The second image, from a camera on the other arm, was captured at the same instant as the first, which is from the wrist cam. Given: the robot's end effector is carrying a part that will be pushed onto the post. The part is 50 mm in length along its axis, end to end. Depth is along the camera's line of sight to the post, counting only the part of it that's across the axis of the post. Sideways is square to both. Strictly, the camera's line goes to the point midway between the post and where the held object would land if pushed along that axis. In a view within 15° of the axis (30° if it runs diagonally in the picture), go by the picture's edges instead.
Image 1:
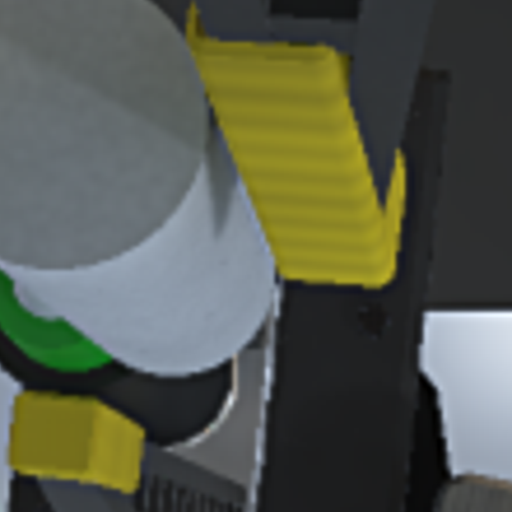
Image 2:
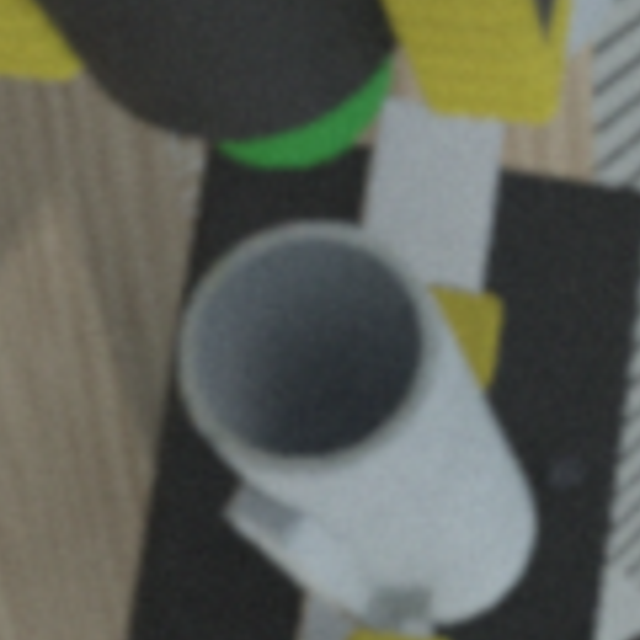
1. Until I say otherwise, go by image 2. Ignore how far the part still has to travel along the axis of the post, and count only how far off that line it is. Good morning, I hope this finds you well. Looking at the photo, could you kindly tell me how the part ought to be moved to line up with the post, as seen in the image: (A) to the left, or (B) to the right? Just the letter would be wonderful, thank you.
B
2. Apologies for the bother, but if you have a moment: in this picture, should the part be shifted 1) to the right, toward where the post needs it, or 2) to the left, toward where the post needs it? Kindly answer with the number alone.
1
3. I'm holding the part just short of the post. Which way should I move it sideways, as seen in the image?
Right.
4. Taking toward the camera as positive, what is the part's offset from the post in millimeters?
9.5 mm
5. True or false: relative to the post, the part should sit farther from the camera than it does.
True
